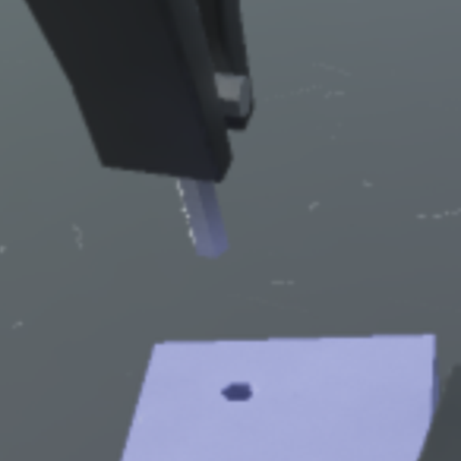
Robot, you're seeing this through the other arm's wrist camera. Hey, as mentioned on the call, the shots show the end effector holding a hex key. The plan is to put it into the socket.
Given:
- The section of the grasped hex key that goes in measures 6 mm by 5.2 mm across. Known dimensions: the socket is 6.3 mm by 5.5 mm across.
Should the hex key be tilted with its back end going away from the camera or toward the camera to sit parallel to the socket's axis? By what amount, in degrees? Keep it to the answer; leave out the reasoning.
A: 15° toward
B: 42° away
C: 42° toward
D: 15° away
D
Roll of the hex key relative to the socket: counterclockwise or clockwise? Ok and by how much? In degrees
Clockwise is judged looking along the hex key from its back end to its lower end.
Can't tell exactly from this view: somewhere between 32° clockwise and 7° counterclockwise. A closer look or another angle would help.
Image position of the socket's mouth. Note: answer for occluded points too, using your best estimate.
(239, 391)
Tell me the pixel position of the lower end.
(211, 246)
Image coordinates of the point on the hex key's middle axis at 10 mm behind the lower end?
(200, 200)
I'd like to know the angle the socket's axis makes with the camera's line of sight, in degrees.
57
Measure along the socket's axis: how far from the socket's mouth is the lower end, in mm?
28.4 mm
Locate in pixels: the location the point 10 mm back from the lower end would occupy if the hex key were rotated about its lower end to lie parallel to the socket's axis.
(200, 190)
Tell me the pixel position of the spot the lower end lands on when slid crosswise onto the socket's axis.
(211, 246)
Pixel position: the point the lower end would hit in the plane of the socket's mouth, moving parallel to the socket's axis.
(239, 391)
